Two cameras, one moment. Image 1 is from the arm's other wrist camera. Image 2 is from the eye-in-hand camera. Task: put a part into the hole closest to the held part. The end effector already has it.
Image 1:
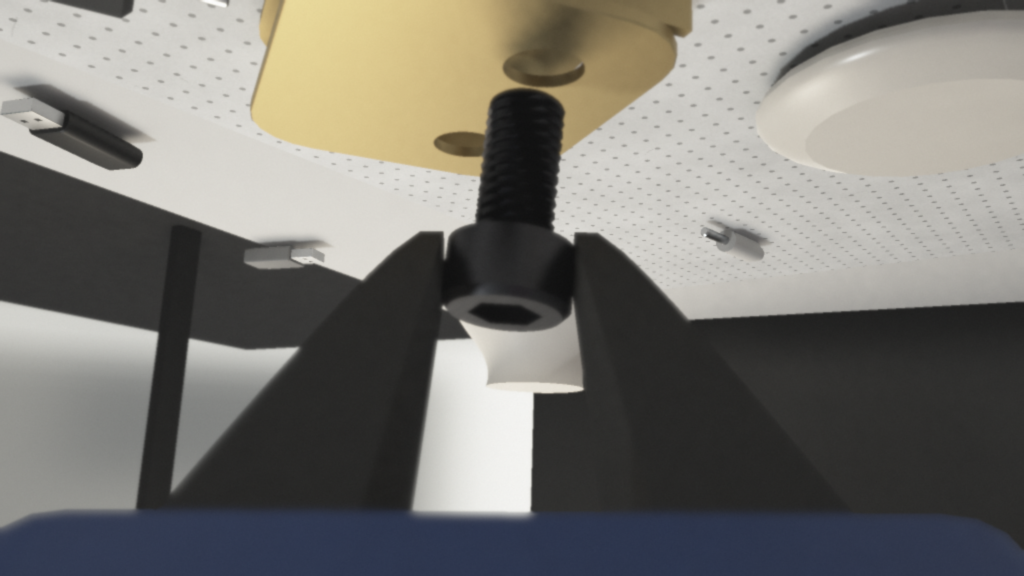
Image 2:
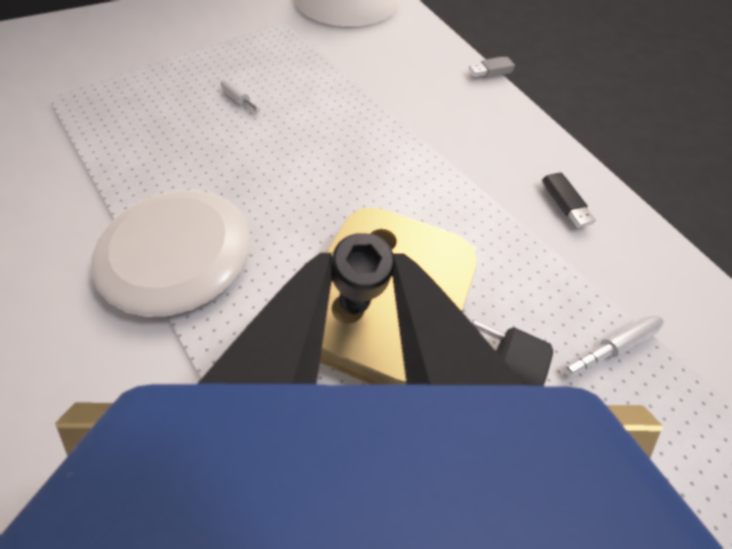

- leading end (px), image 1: [526, 107]
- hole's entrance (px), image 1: [543, 69]
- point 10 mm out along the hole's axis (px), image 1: [542, 114]
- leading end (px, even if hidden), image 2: [354, 300]
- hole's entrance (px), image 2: [348, 308]
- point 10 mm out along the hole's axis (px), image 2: [348, 298]
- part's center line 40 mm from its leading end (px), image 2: [363, 263]
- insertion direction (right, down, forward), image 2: [-0.04, 0.52, 0.85]
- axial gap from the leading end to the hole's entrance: 0.009 m
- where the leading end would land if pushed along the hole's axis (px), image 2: [354, 308]
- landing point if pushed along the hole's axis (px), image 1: [528, 68]
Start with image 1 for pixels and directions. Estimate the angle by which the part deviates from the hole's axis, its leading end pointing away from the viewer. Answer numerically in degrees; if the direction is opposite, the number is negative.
+7
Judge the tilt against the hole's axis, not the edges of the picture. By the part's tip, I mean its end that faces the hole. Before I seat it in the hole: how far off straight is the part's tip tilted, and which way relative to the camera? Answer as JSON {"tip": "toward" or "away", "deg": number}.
{"tip": "away", "deg": 7}
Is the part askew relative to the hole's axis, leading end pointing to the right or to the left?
right
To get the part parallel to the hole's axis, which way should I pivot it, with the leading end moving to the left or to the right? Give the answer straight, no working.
left
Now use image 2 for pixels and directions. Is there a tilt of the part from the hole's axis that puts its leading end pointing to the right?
no
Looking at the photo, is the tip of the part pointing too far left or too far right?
It's pointing too far left.
